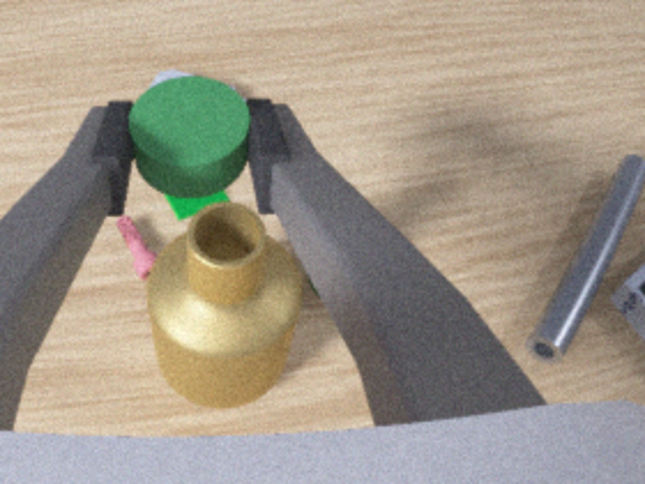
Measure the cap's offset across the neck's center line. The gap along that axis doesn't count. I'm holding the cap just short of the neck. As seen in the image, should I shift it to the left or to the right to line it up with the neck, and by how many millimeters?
To the right, 8 mm
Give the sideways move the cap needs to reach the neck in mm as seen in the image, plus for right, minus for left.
+8 mm
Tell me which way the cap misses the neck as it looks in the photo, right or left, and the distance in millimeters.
Left, 8 millimeters
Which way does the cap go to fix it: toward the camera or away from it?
Toward the camera, 7 mm.
